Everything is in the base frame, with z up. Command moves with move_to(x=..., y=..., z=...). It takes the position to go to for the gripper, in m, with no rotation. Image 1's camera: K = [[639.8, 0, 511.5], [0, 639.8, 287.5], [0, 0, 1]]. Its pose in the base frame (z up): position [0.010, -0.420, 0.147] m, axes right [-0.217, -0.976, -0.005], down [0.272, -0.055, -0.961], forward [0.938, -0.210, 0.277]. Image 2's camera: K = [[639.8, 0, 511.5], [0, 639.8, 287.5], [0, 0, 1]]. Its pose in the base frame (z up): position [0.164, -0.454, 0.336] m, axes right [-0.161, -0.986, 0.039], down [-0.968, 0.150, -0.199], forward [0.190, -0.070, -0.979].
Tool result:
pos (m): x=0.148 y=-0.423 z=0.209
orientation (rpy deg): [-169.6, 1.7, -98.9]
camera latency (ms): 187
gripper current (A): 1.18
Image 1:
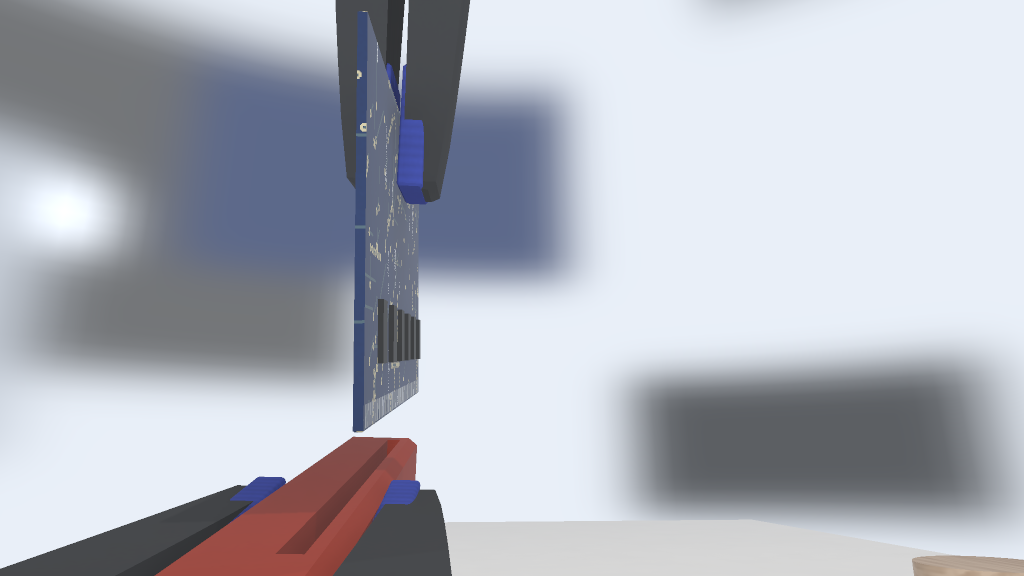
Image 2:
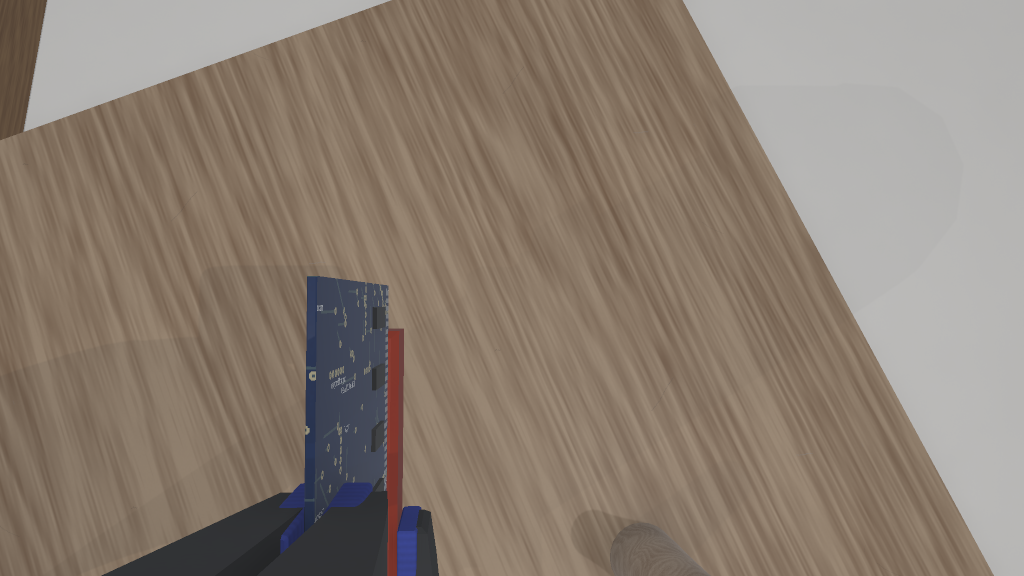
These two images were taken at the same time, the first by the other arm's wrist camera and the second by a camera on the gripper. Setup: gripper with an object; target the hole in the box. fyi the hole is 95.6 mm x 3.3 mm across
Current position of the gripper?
x=0.148 y=-0.423 z=0.209
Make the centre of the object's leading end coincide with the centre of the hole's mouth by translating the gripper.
move_to(x=0.131, y=-0.417, z=0.194)
